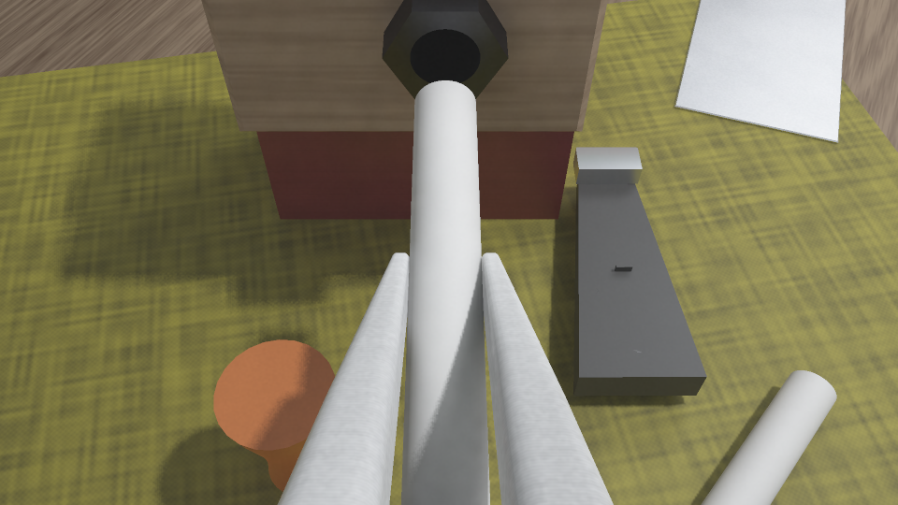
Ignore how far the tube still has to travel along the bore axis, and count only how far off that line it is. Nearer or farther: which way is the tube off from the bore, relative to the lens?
Farther

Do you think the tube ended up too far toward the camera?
No
